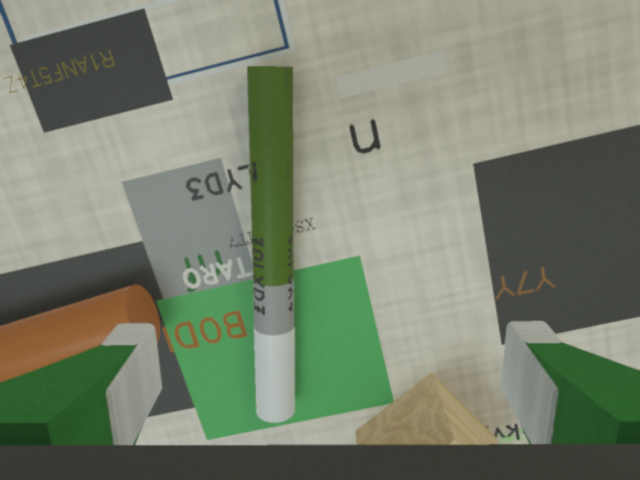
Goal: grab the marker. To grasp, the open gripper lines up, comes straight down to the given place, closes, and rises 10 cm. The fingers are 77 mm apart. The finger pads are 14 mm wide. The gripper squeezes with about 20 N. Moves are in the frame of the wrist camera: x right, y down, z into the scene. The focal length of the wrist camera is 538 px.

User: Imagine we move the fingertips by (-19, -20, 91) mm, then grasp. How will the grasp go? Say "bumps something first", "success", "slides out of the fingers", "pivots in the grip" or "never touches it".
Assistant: success

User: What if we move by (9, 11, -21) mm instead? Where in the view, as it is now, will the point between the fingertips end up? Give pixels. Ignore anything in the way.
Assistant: (380, 442)

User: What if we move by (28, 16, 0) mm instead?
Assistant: (453, 426)

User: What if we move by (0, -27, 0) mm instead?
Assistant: (330, 234)

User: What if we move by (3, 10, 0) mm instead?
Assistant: (344, 403)

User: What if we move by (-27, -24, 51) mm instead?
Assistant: (241, 245)

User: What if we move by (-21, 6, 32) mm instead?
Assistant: (255, 355)

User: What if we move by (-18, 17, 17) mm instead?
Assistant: (257, 408)

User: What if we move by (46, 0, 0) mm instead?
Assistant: (536, 356)
